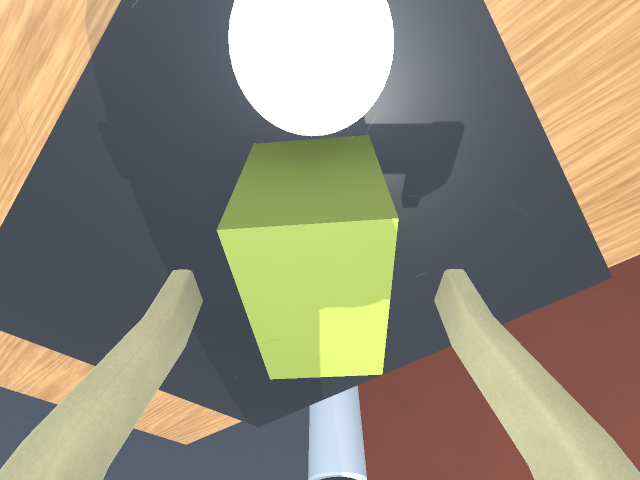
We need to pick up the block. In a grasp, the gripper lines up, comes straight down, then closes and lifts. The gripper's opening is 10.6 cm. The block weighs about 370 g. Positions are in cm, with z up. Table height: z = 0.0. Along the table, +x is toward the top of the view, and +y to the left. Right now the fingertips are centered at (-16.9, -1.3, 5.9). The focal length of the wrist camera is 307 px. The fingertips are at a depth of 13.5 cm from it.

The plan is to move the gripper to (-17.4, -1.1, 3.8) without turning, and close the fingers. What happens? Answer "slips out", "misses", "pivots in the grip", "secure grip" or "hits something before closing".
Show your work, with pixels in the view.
Open fingertips: (209, 262) and (419, 262)
Their height above the table: 3.8 cm
Way in: clear.
The fingers overlap it by 3.5 cm from their tips.
Width at the pads: 5.8 cm
Once gripped, the pads press on it head-on.
Weight: about 370 g
Center of mass: (318, 259), 0.2 cm horizontally from the middle of where it's gripped
The pads can hold that.
Answer: secure grip
